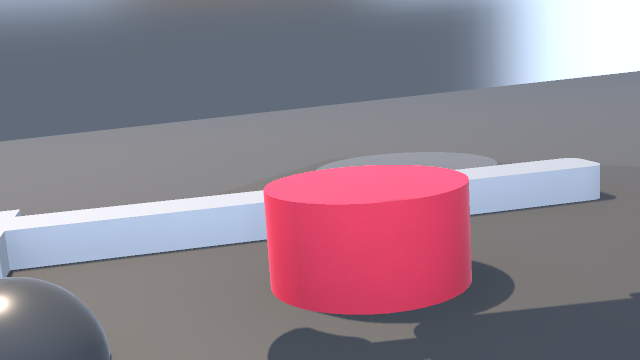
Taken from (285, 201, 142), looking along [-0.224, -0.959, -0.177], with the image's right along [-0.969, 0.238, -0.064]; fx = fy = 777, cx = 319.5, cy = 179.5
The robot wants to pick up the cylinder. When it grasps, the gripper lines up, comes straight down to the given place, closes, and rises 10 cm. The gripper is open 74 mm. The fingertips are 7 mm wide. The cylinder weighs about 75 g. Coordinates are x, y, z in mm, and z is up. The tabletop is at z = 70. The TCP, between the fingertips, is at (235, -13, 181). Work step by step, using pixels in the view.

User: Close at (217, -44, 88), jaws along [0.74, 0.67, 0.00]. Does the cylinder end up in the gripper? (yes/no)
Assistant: Open fingertips: (287, 225) and (404, 180)
Their height above the table: 18 mm
Way in: a finger hits the cylinder at (273, 190).
Answer: no
